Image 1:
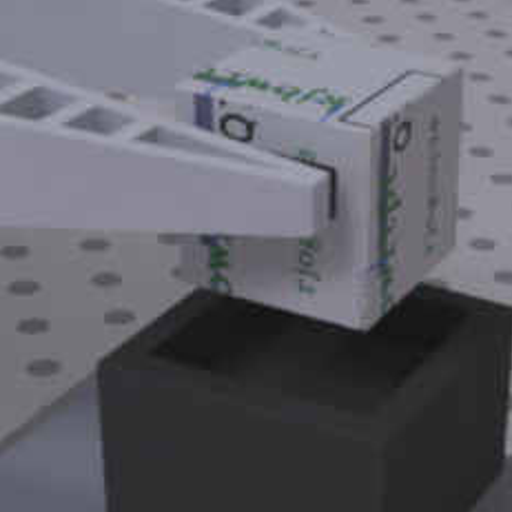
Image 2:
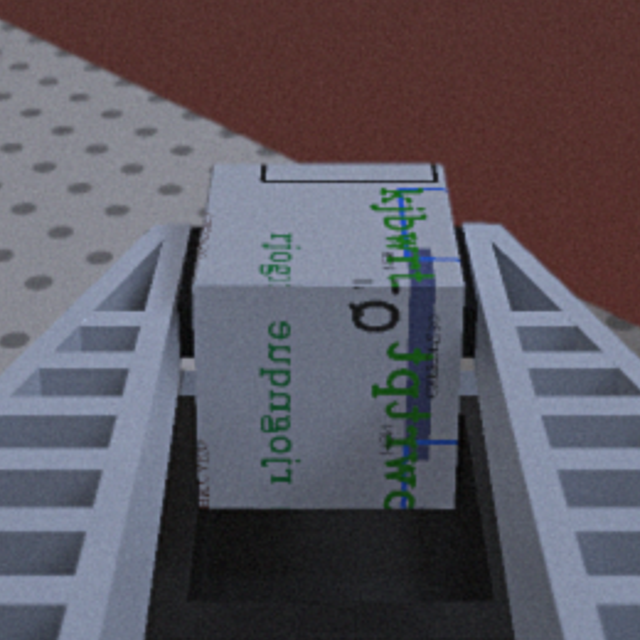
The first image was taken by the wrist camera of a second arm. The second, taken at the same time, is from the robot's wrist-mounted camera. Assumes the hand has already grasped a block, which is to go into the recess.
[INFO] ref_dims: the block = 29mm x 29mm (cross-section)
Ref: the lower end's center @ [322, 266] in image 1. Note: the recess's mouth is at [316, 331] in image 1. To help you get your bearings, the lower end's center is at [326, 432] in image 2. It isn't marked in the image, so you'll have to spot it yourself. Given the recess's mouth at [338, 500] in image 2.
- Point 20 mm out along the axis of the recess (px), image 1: [317, 209]
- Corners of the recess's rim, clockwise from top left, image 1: [146, 353], [272, 257], [473, 311], [368, 417]
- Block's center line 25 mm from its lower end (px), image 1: [324, 106]
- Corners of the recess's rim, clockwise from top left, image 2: [209, 415], [464, 415], [494, 602], [186, 602]
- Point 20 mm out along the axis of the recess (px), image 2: [339, 364]
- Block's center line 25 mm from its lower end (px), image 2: [327, 254]
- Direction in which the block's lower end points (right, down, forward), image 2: [0.00, 0.93, 0.36]
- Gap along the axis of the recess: 10.2 mm
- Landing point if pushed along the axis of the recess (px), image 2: [326, 499]
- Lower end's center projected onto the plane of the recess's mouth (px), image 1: [322, 327]

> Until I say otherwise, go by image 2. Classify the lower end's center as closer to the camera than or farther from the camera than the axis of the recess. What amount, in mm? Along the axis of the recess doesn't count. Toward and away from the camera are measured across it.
Farther, 0.1 mm

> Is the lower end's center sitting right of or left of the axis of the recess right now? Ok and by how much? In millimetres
Left, 1.6 mm
